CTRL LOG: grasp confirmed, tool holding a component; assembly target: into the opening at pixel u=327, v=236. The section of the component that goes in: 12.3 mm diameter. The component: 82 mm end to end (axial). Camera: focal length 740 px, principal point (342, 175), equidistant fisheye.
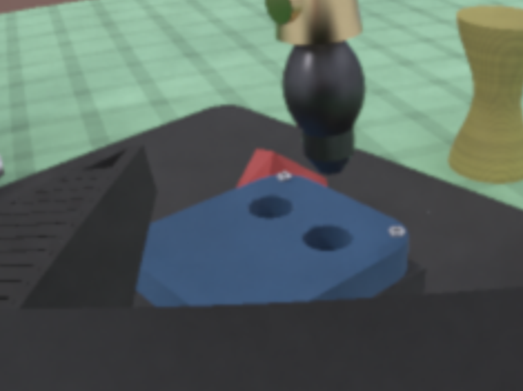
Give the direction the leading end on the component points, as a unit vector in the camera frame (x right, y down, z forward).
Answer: [0.07, 0.90, 0.44]

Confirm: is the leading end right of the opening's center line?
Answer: Yes

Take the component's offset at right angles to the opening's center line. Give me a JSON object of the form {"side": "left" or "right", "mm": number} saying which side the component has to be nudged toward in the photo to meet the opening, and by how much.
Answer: {"side": "left", "mm": 1.0}

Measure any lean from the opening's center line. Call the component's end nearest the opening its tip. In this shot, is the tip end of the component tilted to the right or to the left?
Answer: It's tilted to the right.

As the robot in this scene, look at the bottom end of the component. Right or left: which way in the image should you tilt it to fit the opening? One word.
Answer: left

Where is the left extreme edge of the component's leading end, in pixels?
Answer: (318, 170)

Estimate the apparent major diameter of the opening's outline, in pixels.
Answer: 49 px

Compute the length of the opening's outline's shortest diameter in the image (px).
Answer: 26 px

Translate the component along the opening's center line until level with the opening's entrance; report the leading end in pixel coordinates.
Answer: (331, 255)

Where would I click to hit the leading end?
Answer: (331, 169)

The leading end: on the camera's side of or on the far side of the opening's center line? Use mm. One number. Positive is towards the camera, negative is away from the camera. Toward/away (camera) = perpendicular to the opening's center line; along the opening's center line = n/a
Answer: +9.3

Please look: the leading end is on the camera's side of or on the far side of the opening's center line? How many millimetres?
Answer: Camera's side, 9.3 mm
